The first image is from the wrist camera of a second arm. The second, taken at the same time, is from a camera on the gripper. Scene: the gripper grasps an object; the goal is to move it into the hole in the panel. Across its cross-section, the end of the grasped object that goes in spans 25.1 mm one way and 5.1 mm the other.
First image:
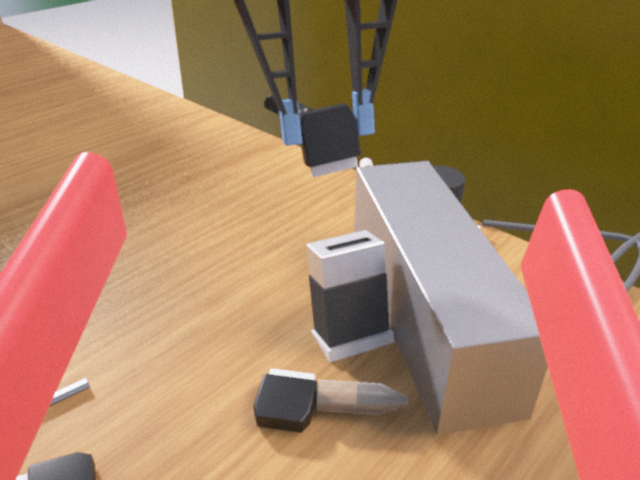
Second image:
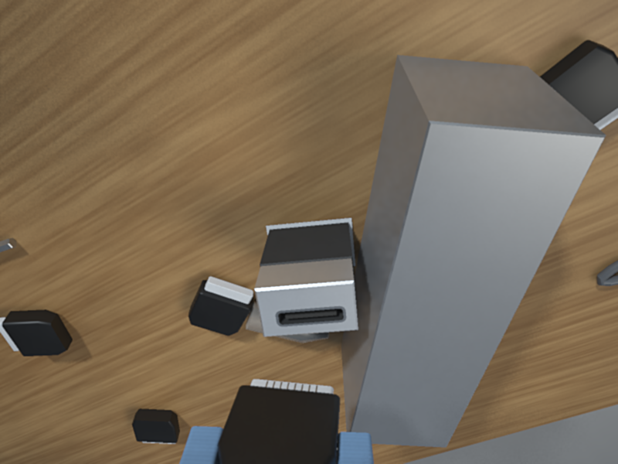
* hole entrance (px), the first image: (348, 243)
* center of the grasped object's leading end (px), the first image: (334, 171)
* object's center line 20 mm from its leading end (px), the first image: (328, 134)
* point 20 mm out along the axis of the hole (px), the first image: (346, 210)
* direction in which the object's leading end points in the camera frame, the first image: [0.18, 0.92, 0.36]
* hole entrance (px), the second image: (310, 316)
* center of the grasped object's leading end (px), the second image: (292, 388)
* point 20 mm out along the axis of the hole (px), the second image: (309, 349)
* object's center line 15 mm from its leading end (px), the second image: (284, 425)
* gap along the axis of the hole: 42 mm
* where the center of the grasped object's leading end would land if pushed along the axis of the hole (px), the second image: (299, 311)
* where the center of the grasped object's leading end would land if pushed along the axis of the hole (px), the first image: (340, 243)
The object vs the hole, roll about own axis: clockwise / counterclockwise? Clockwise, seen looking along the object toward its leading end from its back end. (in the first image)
clockwise
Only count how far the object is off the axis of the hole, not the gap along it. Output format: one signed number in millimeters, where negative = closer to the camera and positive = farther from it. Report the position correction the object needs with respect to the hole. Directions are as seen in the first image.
-1
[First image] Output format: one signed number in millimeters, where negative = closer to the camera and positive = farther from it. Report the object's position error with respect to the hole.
1
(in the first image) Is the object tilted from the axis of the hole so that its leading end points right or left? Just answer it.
right
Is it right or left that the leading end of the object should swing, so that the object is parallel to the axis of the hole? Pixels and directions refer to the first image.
left
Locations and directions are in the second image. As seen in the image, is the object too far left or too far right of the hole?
Too far left
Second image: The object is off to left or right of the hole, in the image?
Left
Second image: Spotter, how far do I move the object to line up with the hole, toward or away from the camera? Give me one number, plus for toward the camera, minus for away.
-2 mm
